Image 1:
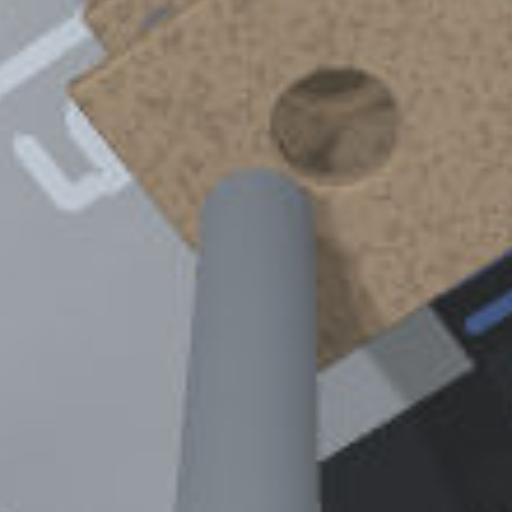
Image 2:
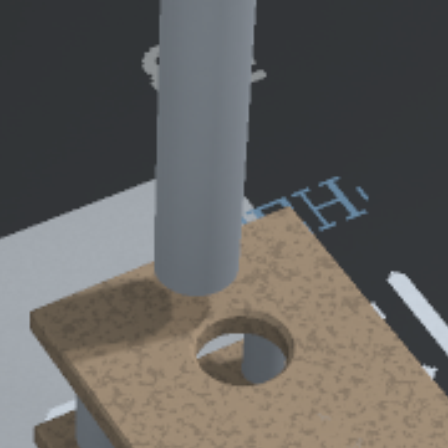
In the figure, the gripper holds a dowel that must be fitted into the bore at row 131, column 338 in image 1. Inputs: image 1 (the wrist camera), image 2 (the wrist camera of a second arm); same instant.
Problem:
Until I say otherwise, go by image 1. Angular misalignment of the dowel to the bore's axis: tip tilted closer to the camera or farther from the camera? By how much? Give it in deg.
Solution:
0°

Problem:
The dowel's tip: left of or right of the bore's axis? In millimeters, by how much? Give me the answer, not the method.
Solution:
6.9 mm left

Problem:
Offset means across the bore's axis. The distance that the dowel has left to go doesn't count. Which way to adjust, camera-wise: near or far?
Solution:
Near.

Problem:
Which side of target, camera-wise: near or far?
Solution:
Far.

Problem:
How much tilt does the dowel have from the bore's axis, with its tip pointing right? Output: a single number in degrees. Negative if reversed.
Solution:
1

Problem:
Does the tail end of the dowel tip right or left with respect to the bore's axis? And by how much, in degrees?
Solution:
1° left
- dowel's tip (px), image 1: (257, 220)
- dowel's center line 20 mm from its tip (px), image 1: (253, 330)
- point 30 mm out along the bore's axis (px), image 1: (354, 288)
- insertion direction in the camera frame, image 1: [0.00, -0.36, 0.93]
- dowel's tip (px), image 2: (196, 265)
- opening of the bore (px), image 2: (242, 347)
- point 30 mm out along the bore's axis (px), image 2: (256, 132)
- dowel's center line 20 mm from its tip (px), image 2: (202, 118)
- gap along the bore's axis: 4.9 mm
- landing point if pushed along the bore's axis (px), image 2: (194, 297)
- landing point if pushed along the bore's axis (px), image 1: (257, 197)

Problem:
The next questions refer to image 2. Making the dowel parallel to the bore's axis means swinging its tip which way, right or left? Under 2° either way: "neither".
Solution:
neither
